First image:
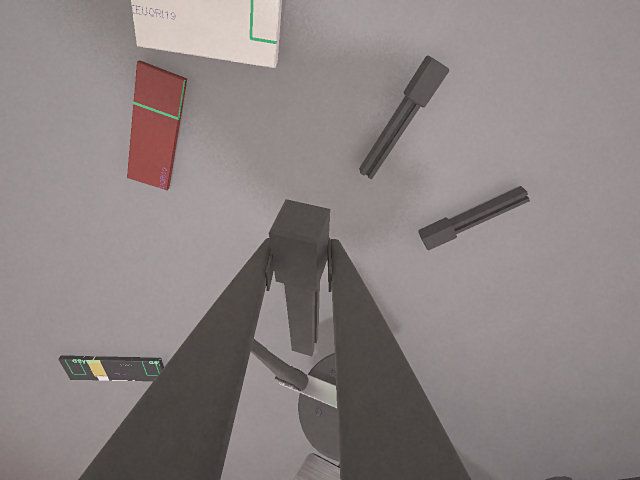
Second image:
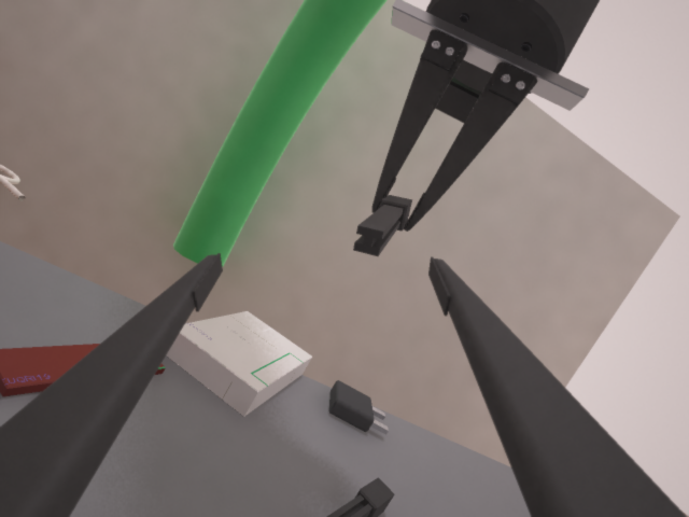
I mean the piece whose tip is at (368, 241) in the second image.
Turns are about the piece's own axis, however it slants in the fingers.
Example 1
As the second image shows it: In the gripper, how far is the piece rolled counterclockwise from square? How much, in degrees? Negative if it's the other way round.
+16
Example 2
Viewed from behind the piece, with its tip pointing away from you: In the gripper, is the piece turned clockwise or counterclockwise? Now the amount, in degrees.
Clockwise, 16°
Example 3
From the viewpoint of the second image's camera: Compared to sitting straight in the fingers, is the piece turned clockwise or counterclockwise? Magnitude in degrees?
Counterclockwise, 16°
